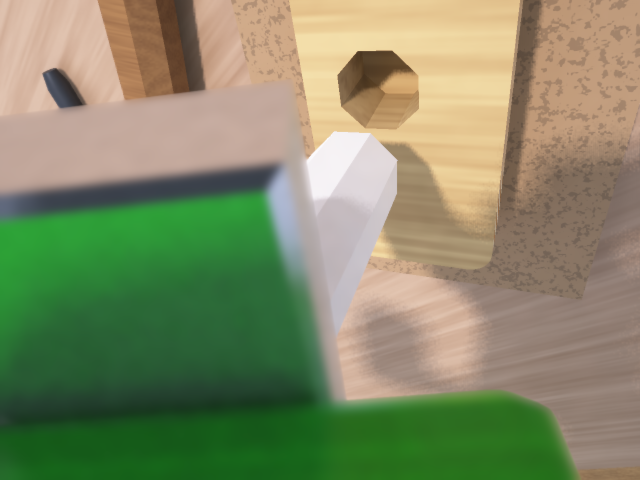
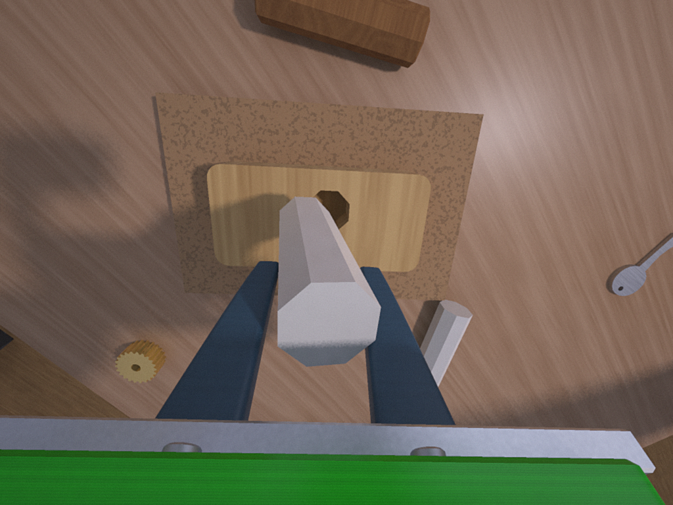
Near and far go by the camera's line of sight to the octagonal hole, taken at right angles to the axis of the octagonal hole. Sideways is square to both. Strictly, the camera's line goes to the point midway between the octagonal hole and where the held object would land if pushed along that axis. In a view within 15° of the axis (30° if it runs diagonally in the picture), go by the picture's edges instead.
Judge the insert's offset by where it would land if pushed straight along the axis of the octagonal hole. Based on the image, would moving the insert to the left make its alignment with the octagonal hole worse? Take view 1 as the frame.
No
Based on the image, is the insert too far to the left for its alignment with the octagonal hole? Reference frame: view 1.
No
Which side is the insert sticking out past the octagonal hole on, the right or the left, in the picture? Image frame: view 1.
right
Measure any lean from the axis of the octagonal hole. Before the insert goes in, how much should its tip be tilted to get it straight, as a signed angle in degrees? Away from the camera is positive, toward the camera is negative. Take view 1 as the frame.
-9°
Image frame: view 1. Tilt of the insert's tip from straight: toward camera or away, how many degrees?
Away, 9°
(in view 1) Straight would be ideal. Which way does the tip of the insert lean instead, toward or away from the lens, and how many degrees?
Away from the lens, 9°
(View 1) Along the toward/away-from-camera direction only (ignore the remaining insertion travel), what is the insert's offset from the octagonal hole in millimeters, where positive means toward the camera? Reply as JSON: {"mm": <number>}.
{"mm": -10}
